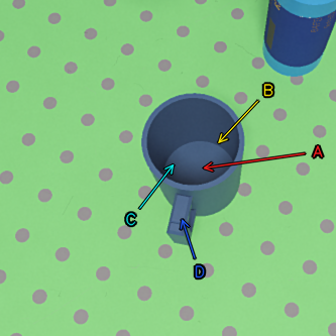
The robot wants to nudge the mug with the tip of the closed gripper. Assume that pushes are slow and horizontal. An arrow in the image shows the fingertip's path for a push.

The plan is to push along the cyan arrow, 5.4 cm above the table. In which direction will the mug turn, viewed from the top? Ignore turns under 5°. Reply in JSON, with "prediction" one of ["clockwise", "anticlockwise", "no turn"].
{"prediction": "clockwise"}

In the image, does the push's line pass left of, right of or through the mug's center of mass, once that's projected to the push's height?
Left of it

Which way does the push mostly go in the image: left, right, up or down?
up

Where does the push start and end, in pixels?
From (139, 208) to (173, 165)
